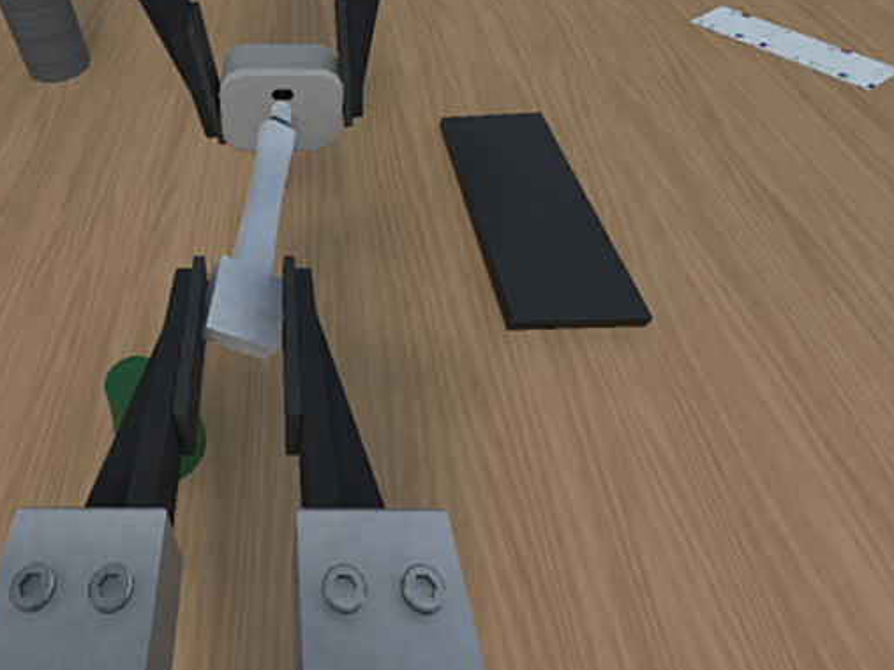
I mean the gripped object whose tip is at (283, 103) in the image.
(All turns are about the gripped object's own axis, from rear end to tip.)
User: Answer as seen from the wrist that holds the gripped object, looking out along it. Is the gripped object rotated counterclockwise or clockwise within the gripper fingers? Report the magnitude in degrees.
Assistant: 26 degrees clockwise
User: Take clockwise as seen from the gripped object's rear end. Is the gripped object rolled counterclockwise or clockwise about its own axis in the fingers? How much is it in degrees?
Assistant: 26 degrees clockwise
